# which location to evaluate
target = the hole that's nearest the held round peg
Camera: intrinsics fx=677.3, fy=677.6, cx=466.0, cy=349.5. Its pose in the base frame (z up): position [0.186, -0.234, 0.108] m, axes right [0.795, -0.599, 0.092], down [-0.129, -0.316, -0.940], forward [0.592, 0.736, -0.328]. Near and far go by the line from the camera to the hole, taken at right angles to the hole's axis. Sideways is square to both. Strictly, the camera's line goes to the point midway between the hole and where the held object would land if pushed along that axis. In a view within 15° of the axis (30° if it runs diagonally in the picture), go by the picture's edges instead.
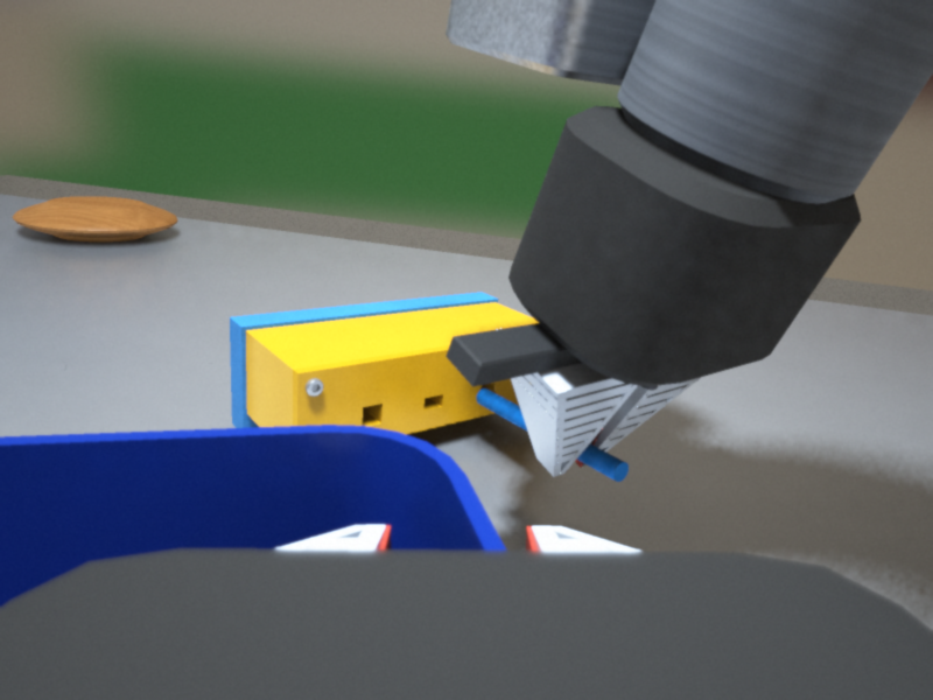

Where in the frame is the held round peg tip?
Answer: (483, 396)
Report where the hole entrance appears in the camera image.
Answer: (487, 391)
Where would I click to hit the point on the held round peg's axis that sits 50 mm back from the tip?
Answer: (594, 457)
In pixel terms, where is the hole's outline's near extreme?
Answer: (481, 387)
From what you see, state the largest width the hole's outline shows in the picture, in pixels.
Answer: 20 px
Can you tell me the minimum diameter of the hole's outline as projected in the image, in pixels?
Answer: 14 px
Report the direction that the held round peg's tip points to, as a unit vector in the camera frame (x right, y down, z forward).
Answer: [-0.57, -0.27, 0.77]
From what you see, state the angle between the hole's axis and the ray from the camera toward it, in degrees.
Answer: 46 degrees
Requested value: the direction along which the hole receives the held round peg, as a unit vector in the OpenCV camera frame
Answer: [-0.60, -0.32, 0.74]
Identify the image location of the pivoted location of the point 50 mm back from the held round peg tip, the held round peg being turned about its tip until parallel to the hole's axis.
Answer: (597, 464)
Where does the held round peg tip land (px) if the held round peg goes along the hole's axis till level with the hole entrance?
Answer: (477, 393)
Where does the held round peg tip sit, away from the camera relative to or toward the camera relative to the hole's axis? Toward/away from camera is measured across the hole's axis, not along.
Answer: toward
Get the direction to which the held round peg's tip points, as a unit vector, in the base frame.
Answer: [0.04, 1.00, -0.05]
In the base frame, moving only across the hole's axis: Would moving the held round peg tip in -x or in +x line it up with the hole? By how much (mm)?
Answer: +x, 4.2 mm
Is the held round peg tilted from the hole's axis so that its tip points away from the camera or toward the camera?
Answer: away
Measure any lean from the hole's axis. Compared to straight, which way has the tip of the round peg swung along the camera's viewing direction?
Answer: Away from the camera
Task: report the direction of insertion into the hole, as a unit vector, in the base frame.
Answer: [0.00, 1.00, 0.00]
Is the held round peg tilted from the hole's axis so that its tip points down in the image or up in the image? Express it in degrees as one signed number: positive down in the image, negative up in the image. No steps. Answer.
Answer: 1
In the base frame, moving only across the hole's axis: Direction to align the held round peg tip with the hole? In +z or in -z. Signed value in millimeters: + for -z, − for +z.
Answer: 0.0
